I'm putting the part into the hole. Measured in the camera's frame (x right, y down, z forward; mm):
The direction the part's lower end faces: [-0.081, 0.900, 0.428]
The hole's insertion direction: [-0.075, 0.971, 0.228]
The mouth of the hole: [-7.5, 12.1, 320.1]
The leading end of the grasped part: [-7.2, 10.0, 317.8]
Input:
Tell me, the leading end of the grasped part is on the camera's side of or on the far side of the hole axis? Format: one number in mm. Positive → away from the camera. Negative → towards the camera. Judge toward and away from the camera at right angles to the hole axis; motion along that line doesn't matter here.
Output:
-2
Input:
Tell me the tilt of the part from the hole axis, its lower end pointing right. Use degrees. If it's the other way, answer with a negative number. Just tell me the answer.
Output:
0
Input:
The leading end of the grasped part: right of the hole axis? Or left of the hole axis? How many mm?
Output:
0 mm
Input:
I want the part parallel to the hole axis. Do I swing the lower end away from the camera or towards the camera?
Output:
towards
